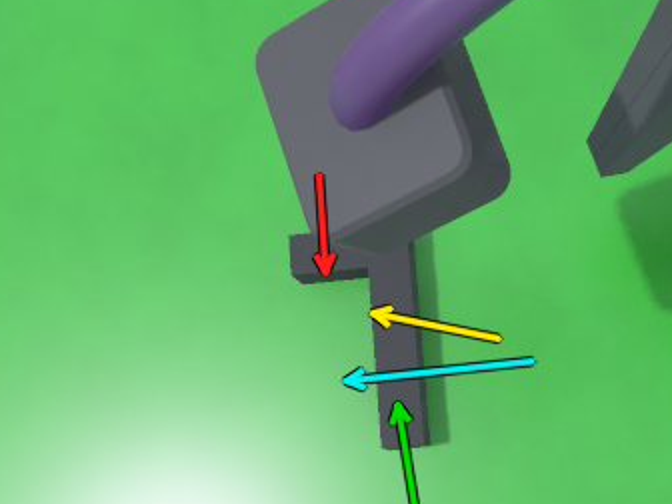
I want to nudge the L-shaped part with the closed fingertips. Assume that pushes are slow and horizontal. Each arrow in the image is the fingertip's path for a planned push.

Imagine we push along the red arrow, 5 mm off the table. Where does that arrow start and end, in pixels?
From [319, 175] to [325, 272]

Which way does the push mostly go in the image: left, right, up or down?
down

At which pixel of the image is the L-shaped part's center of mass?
[381, 316]

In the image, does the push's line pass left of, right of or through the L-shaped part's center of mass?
Left of it

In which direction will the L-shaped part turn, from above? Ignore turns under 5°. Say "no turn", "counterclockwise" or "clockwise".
counterclockwise
